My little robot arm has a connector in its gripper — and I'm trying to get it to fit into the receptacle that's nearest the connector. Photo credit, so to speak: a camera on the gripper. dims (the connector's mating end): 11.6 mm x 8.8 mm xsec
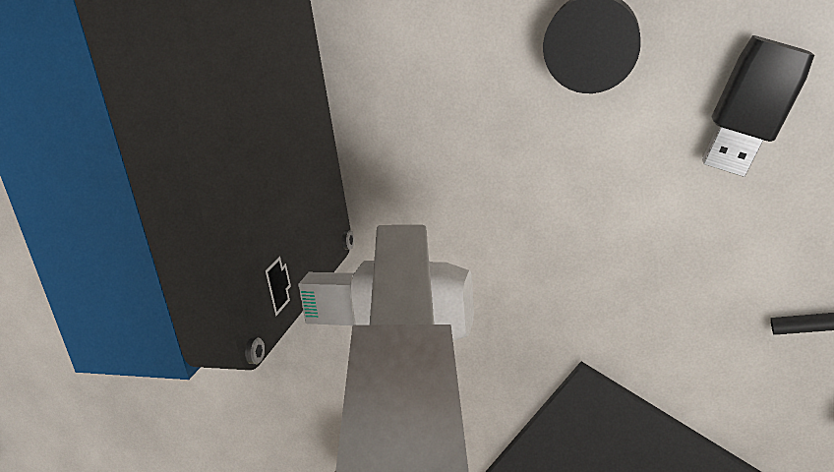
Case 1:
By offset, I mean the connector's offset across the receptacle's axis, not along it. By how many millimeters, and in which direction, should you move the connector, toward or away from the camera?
6.4 mm away from the camera

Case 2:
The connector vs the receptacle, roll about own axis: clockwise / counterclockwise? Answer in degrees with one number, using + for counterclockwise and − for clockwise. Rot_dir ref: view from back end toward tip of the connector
-1

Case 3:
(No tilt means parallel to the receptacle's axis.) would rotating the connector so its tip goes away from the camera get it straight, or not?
yes

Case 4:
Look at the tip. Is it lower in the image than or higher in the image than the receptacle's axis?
lower

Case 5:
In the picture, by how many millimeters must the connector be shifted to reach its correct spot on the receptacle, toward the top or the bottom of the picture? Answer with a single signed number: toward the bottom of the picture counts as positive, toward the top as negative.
-2.9 mm
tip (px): (306, 297)
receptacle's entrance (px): (277, 286)
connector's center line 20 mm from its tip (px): (379, 300)
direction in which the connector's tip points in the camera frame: [-0.97, -0.01, 0.26]

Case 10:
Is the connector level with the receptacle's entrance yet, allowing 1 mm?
no
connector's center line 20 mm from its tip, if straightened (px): (379, 299)
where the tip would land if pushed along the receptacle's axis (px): (265, 296)
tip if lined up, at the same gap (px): (317, 286)
